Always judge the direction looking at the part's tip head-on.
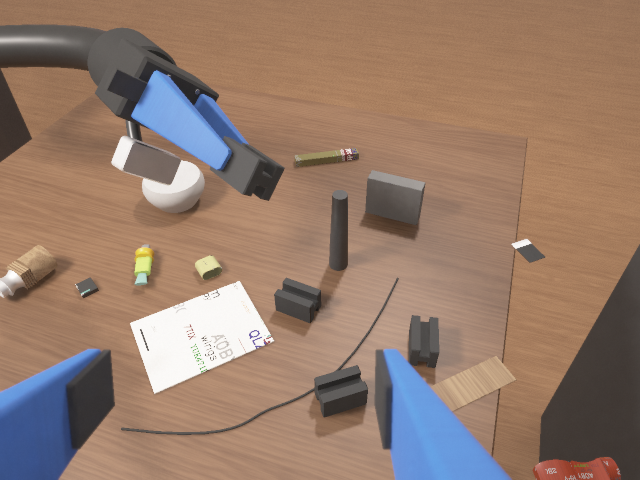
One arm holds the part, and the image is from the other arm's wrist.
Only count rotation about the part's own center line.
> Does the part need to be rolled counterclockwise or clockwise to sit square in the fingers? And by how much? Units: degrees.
Clockwise, 3°
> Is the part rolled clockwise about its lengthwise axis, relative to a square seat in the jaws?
No
